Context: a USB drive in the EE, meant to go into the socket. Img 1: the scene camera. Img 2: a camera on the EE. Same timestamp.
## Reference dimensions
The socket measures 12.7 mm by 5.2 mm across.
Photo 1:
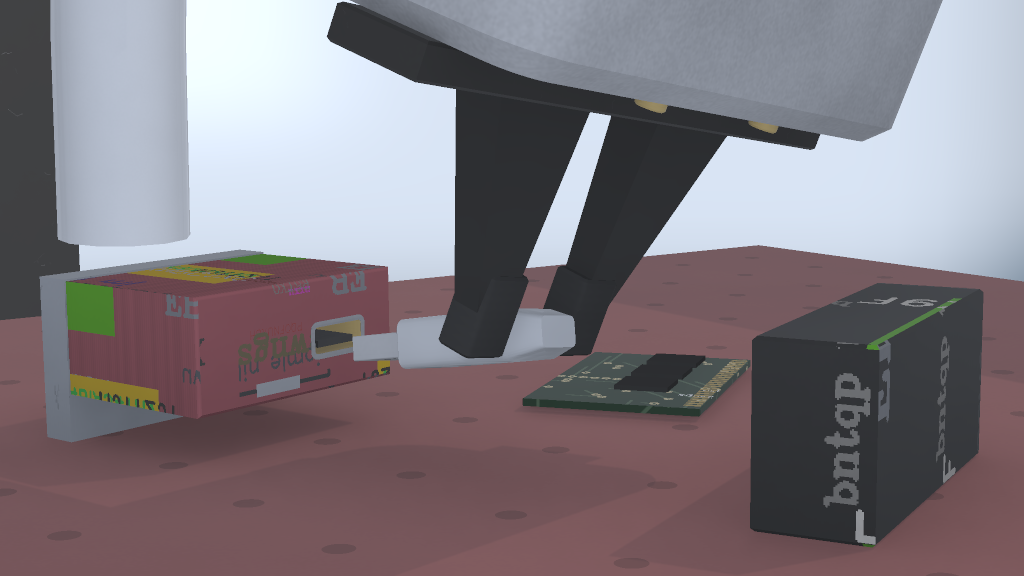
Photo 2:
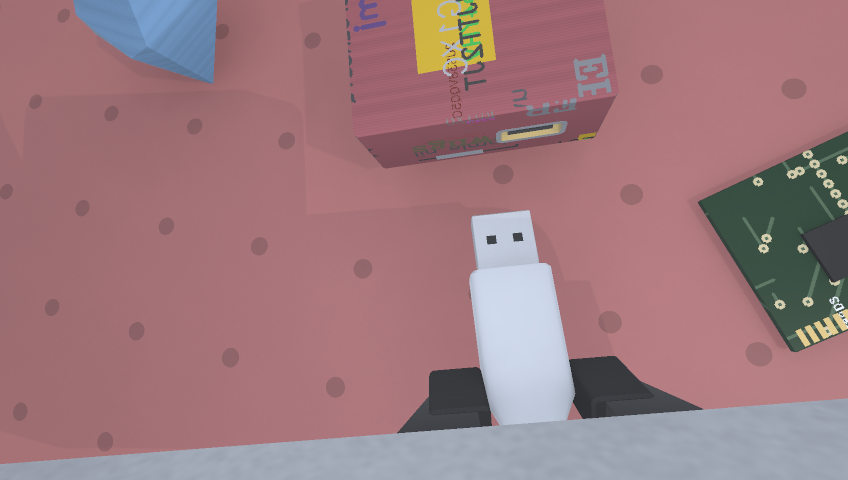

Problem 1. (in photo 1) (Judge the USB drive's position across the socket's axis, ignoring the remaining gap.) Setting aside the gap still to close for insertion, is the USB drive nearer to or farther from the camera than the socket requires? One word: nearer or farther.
nearer
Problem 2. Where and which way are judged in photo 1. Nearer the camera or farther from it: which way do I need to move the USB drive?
Farther from it.
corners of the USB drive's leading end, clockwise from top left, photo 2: (471, 215), (529, 209), (526, 217), (470, 223)
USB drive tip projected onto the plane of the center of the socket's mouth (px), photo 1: (306, 338)
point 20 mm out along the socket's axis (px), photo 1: (415, 347)
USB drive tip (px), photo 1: (374, 348)
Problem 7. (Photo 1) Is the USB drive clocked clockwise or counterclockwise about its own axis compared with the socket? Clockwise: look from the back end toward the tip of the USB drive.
clockwise
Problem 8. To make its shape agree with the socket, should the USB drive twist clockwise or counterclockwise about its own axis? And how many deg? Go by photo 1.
8 degrees counterclockwise
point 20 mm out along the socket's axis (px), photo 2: (542, 223)
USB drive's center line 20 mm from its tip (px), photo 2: (514, 311)
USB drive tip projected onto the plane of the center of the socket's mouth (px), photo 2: (490, 137)
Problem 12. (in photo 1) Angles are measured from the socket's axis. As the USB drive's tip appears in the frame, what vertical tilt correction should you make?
Tip tilted up
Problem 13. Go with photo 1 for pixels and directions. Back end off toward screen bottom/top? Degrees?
Toward screen top, 10°
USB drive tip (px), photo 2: (499, 216)
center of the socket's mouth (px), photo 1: (338, 336)
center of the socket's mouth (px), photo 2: (530, 132)
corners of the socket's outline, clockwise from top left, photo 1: (314, 328), (360, 319), (361, 345), (315, 354)
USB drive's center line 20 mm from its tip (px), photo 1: (458, 340)
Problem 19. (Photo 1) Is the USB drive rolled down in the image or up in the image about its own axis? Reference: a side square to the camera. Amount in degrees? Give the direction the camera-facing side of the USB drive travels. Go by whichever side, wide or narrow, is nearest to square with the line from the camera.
3 degrees up
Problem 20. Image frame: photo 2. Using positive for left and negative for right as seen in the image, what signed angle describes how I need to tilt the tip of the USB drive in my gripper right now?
-3°
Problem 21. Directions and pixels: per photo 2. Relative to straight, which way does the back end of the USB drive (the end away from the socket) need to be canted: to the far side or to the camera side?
Far side
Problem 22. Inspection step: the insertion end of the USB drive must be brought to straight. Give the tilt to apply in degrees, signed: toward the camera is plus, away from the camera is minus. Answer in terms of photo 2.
10°
